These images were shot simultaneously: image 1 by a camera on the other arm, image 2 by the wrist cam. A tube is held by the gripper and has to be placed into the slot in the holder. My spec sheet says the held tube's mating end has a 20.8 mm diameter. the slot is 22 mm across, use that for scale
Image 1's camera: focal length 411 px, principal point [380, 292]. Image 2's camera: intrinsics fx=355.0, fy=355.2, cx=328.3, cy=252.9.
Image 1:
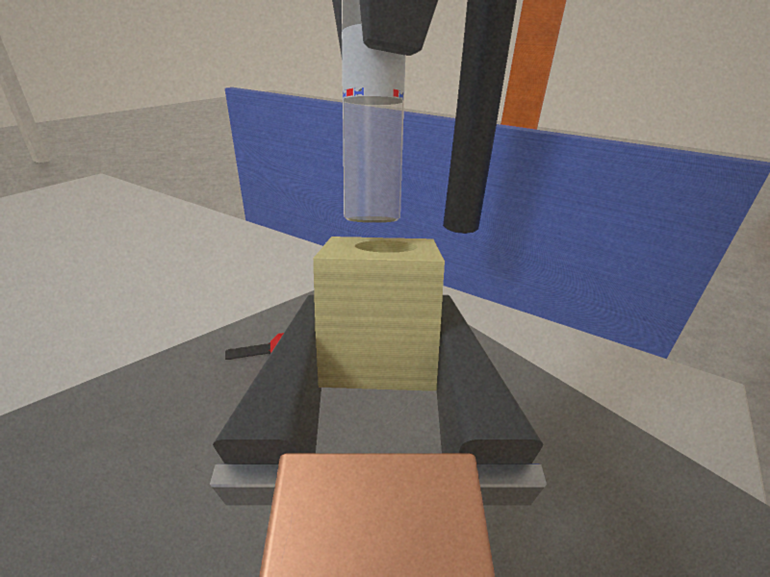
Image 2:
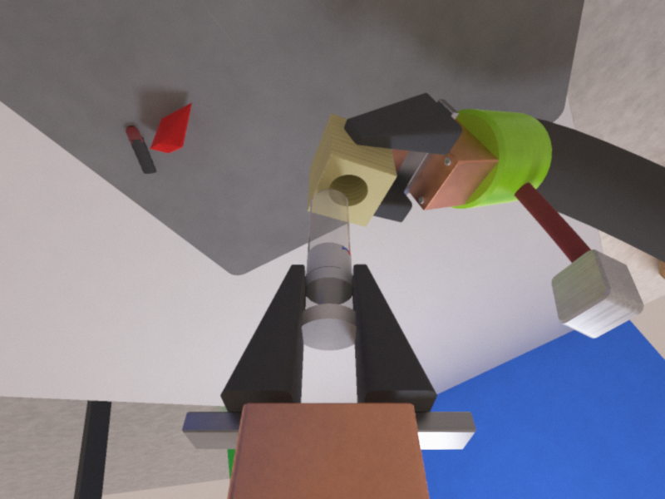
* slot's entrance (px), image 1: [386, 246]
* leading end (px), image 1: [372, 219]
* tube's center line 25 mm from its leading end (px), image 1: [372, 147]
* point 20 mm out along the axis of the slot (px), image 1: [387, 187]
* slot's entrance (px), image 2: [348, 191]
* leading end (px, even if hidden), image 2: [329, 203]
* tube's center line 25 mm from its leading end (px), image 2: [329, 235]
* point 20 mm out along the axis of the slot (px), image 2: [349, 215]
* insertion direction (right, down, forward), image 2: [0.00, -0.74, 0.67]
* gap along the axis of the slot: 8.1 mm
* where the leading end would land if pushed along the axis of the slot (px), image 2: [329, 193]
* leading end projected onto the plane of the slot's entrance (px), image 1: [371, 241]

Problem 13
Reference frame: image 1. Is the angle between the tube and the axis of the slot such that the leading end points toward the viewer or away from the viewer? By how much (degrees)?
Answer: 0°

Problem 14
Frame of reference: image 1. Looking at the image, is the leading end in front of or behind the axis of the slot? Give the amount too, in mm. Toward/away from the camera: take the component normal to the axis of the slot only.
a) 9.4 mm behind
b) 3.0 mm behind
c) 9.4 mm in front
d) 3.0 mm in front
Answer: a

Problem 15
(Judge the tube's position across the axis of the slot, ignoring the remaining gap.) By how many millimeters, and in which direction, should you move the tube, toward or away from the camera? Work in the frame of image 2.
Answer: 1.5 mm toward the camera

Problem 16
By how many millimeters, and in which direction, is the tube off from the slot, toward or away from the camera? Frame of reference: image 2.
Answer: 1.5 mm away from the camera
